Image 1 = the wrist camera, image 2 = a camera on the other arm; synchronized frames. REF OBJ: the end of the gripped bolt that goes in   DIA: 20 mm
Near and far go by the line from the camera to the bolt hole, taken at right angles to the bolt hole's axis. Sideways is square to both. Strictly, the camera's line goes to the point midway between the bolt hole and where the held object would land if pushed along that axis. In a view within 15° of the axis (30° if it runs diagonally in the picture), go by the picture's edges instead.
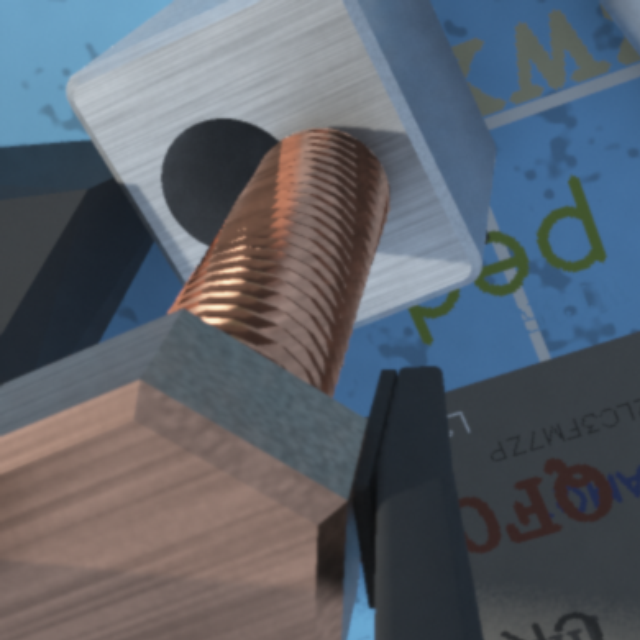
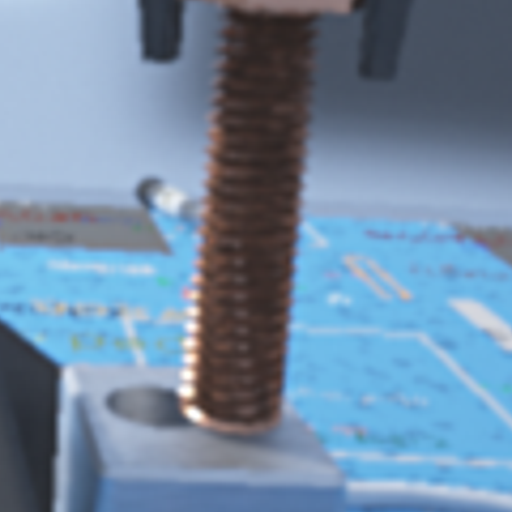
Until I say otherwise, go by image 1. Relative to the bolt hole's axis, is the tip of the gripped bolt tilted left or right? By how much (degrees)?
0°

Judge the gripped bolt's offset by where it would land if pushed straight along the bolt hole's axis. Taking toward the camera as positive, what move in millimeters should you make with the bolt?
-8.0 mm

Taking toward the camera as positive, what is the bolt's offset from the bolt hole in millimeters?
8.0 mm

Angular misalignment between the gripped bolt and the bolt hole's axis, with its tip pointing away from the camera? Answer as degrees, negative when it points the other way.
1

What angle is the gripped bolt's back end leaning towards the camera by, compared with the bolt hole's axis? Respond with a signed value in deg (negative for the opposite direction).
1

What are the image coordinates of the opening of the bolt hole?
[232, 188]

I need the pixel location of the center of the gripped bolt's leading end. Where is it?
[325, 190]

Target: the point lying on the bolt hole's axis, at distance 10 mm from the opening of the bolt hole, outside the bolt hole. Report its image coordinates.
[216, 211]

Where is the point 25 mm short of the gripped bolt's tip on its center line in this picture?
[296, 254]

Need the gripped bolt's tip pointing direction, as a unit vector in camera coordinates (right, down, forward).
[0.01, -0.49, 0.87]

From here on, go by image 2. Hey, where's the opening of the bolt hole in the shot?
[157, 406]

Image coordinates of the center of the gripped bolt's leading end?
[230, 413]

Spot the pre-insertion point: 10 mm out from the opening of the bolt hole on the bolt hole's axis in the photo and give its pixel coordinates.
[161, 358]

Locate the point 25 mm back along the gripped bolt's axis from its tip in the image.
[243, 289]

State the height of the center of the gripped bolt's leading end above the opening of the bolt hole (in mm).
1.2

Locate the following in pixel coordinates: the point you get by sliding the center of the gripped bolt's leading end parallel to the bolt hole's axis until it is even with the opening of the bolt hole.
[230, 420]

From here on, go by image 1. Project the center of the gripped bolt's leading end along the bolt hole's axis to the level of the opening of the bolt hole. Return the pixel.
[326, 187]

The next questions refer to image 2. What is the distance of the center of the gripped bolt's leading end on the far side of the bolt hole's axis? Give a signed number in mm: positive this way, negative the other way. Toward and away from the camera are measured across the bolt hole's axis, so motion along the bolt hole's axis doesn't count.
-1.9

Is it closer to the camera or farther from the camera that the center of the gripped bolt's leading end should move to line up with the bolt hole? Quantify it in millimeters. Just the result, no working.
1.9 mm farther
